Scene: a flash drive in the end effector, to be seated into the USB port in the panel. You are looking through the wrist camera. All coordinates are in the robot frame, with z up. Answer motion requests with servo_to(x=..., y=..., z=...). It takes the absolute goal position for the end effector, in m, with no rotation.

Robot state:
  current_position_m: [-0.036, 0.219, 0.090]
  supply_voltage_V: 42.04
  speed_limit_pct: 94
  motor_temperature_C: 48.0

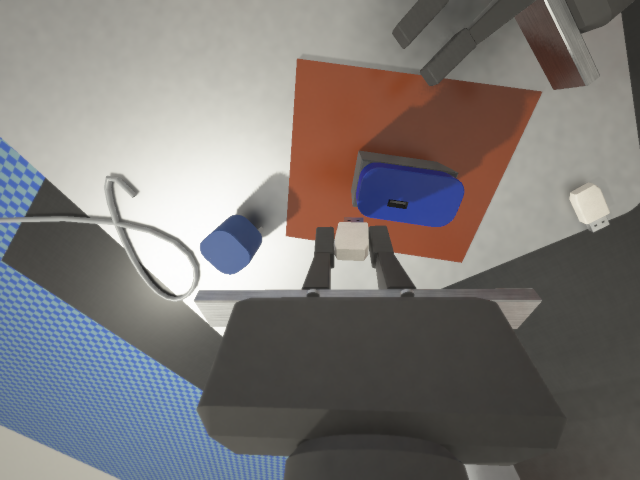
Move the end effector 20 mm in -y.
servo_to(x=-0.036, y=0.199, z=0.090)
